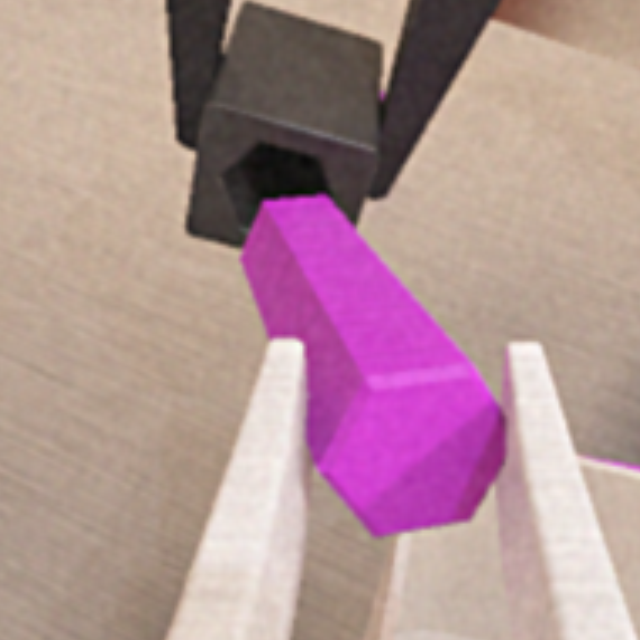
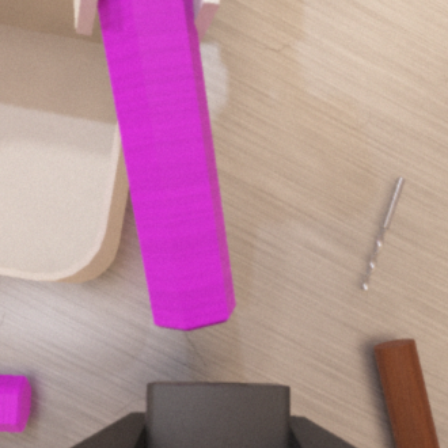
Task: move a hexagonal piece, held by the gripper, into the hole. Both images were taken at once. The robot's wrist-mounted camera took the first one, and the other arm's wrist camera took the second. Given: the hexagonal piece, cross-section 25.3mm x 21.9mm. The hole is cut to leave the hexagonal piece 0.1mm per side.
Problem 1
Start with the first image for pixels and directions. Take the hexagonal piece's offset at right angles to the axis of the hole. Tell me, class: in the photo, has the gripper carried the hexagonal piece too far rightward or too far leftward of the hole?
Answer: It has carried it too far rightward.

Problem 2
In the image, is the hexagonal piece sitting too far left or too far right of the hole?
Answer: Right

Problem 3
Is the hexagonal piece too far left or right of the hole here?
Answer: right

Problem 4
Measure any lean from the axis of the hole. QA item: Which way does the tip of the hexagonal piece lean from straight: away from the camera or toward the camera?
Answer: The tip leans 22° away from the camera.

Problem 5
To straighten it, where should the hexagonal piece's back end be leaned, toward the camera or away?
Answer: It should be leaned away from the camera.

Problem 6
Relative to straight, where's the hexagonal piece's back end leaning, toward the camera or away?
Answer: It's leaning toward the camera.

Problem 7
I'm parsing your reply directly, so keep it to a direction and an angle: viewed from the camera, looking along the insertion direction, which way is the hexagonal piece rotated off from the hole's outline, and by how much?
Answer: counterclockwise 17°

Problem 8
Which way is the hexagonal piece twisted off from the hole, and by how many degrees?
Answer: Counterclockwise, 17°

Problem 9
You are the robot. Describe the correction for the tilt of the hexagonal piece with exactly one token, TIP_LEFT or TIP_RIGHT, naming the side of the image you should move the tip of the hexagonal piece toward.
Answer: TIP_RIGHT

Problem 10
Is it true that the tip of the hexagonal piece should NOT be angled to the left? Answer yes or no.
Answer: yes

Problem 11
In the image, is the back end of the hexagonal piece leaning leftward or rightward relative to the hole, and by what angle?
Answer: Rightward, 10°
